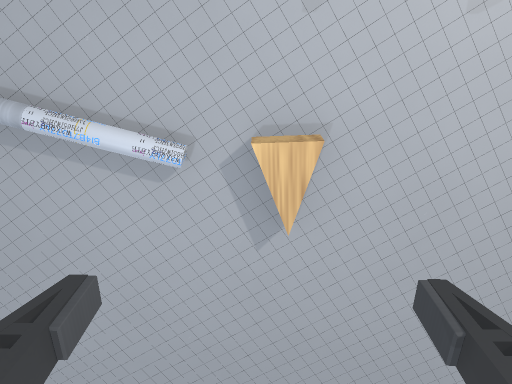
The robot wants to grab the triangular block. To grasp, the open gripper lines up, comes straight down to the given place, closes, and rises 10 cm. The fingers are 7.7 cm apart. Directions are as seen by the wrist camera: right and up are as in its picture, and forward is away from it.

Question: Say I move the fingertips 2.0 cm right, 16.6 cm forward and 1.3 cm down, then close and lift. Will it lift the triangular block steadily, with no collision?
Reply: No.
